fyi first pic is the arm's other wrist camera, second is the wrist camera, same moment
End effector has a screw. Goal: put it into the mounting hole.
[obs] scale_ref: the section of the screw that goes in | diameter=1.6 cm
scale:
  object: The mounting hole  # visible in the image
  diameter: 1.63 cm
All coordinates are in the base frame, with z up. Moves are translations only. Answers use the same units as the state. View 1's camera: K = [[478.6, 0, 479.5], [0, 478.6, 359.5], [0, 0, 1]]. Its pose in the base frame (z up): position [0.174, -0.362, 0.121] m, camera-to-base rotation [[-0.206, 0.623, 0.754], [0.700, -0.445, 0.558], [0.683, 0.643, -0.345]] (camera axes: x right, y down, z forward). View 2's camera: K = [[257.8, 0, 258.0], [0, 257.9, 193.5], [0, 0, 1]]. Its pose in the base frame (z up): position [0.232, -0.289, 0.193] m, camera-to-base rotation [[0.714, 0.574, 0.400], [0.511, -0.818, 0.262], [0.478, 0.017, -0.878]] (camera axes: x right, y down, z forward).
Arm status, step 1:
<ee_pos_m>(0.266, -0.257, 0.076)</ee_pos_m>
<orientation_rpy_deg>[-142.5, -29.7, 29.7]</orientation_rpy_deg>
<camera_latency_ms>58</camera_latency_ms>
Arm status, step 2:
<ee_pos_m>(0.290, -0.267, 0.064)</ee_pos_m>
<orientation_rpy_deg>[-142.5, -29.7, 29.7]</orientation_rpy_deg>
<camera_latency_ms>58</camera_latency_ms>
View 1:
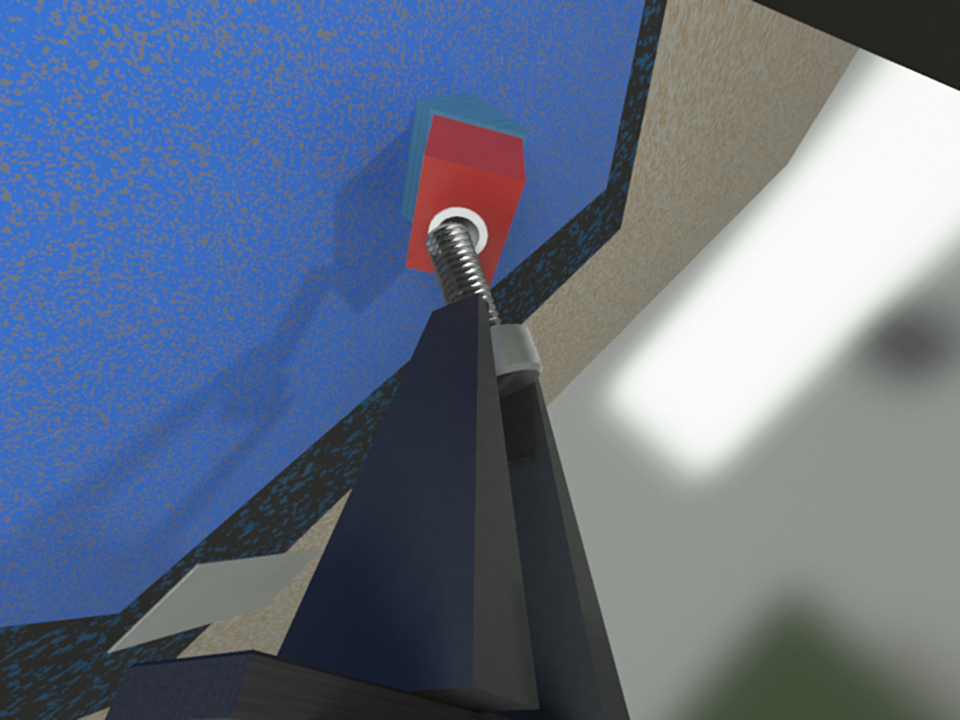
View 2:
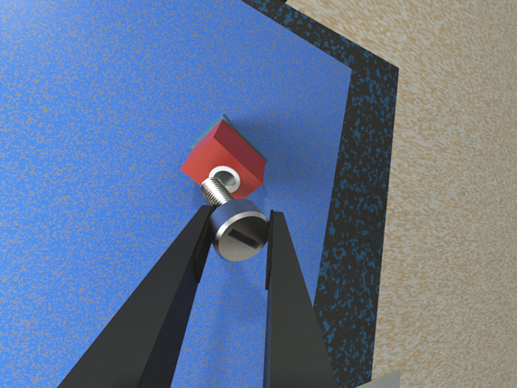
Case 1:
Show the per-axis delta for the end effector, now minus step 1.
(0.024, -0.010, -0.012)
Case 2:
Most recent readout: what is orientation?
[-142.5, -29.7, 29.7]
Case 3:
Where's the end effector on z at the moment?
0.064
